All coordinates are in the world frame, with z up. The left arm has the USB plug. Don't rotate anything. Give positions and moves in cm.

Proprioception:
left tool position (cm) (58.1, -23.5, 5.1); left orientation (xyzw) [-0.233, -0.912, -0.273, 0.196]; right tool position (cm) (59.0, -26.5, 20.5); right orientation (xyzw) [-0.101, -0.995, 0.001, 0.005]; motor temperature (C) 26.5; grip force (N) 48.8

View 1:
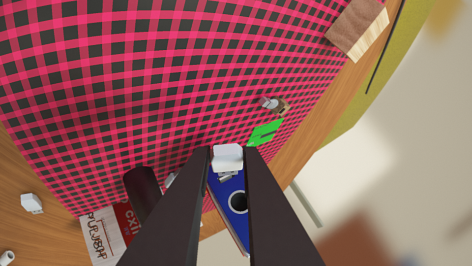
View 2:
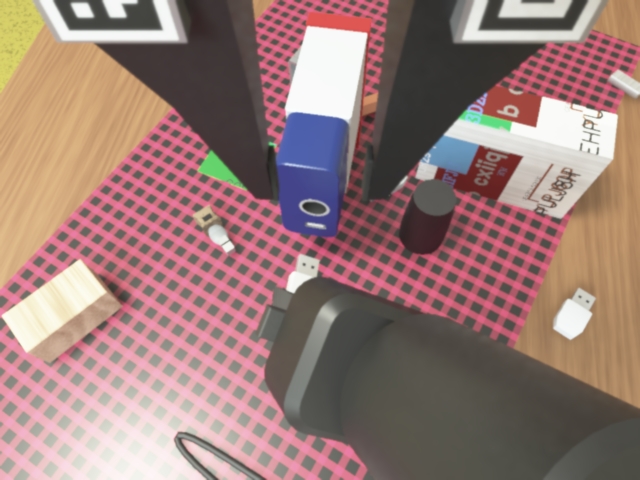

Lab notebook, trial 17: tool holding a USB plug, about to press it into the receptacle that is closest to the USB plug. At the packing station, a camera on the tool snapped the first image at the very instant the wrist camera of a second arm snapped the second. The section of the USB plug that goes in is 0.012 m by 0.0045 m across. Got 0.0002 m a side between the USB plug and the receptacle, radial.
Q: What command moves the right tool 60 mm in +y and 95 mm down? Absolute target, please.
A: (59.0, -20.5, 11.0)
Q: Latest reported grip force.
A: 48.8 N
